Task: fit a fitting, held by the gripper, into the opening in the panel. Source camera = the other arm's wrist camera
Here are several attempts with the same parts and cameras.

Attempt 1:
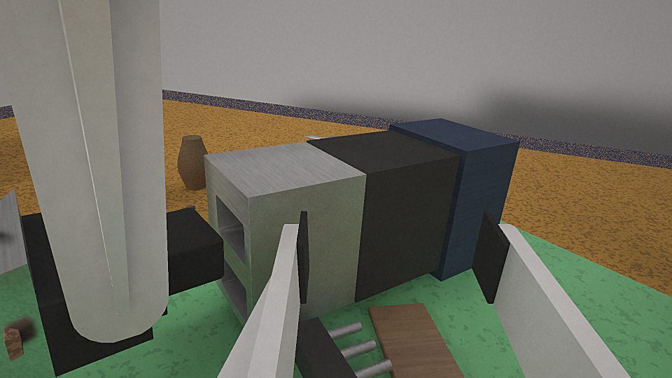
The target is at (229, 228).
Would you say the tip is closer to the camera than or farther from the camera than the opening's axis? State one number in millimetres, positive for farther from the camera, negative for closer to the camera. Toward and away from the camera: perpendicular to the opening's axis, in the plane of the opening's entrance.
+1.4
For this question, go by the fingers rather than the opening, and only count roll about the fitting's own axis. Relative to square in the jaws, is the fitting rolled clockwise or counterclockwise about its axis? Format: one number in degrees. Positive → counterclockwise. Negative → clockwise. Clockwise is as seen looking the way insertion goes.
-2
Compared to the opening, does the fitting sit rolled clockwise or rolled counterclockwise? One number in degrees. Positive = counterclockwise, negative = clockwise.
-1
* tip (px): (207, 240)
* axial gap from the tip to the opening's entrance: 9.4 mm

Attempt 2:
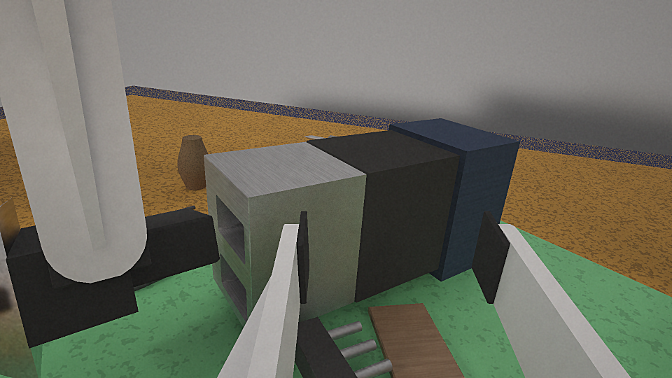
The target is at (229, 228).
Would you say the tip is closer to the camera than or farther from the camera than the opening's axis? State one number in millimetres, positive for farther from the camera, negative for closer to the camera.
-3.1
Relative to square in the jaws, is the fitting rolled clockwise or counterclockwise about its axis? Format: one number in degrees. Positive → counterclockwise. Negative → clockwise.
-7
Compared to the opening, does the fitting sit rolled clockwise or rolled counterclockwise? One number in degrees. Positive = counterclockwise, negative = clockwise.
+18
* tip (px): (203, 232)
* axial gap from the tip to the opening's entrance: 11.4 mm

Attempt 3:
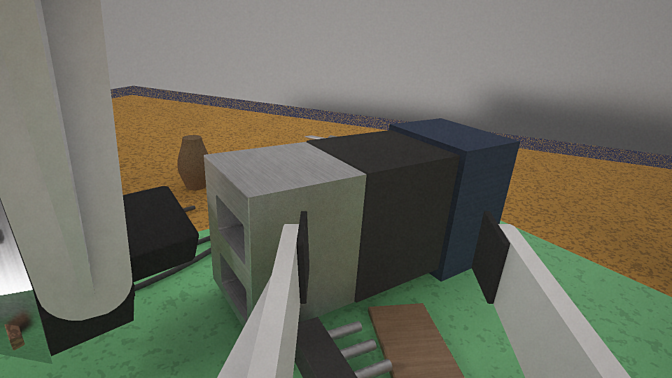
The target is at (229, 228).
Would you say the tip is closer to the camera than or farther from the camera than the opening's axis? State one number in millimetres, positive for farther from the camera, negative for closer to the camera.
+19.4
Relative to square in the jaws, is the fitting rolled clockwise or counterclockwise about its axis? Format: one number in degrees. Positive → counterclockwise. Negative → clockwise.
-24
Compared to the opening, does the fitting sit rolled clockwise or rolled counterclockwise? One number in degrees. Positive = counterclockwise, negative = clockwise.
-24
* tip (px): (181, 221)
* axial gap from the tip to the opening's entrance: 14.6 mm

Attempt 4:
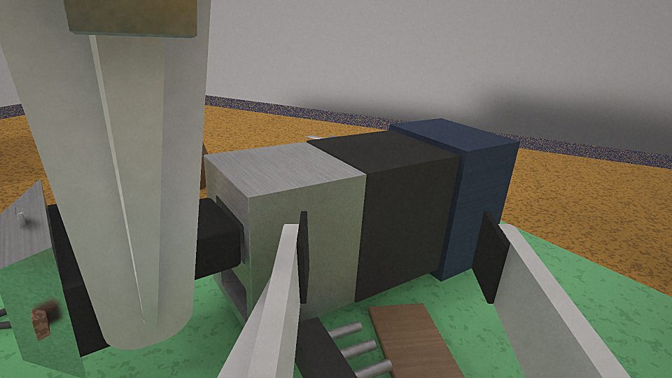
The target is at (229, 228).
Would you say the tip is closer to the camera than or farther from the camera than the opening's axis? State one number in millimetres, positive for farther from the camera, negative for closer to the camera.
0.0
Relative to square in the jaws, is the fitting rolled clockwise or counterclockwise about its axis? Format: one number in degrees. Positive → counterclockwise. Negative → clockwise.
+15
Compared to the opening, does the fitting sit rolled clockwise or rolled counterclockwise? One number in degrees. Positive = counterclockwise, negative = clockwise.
-1
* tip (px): (224, 229)
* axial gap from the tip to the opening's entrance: 2.1 mm

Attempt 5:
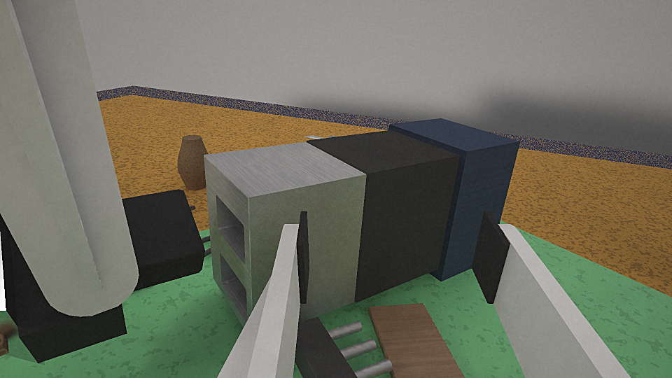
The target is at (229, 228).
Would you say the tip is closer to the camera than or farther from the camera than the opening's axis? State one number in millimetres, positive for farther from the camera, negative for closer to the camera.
+6.1
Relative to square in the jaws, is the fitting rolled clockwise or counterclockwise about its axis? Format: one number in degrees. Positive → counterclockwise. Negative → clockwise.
-29
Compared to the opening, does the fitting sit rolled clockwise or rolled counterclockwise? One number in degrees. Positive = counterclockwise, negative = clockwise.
-29
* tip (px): (192, 229)
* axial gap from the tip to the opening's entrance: 13.3 mm

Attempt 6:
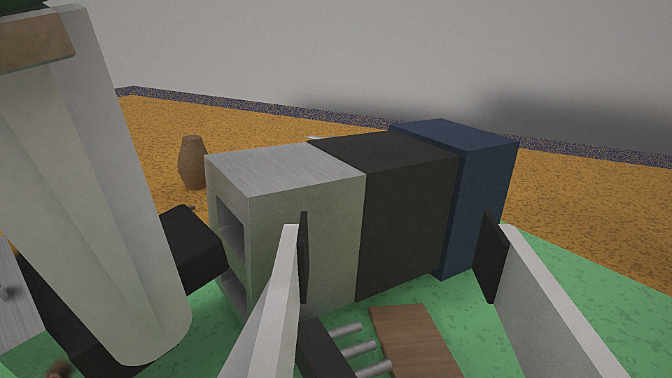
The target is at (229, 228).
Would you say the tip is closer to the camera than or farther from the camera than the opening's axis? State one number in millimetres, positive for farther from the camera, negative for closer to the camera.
+6.0
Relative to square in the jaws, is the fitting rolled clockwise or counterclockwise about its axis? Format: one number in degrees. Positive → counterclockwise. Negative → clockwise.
0
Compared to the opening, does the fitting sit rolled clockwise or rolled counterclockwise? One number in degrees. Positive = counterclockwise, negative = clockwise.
-9
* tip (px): (206, 234)
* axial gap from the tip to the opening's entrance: 8.4 mm

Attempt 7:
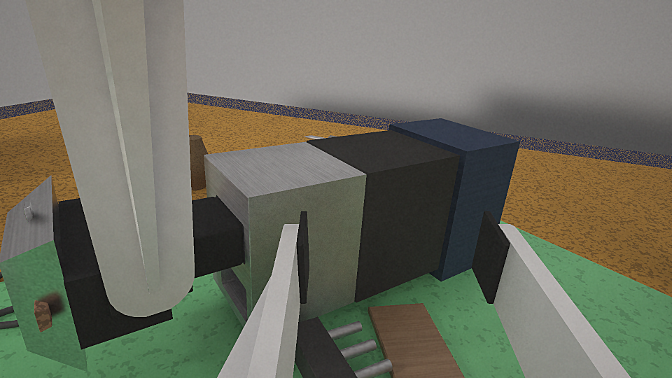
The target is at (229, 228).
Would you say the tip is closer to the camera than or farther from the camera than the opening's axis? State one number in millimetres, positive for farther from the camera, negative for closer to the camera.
0.0
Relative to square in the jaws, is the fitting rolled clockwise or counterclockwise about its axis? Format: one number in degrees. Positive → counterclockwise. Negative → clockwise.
0
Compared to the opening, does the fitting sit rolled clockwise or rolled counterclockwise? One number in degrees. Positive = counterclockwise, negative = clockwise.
0
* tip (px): (229, 228)
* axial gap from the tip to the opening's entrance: 0.1 mm

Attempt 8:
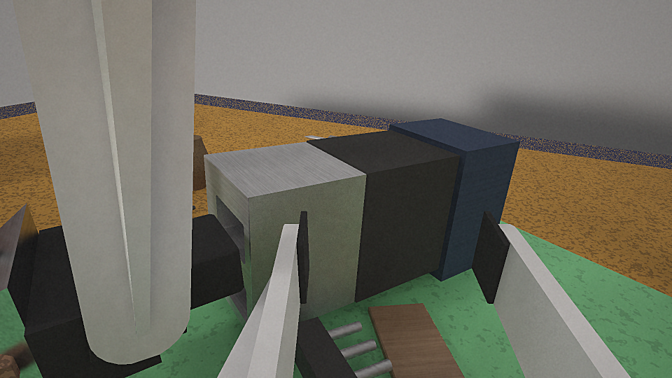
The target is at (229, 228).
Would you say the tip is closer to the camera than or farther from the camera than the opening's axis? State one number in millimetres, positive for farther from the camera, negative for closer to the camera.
-15.6
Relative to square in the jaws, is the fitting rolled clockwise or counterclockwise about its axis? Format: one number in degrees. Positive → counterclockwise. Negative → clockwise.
0
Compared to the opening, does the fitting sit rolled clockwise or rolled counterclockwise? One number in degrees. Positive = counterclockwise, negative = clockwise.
+1
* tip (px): (228, 249)
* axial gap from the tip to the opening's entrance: 6.9 mm
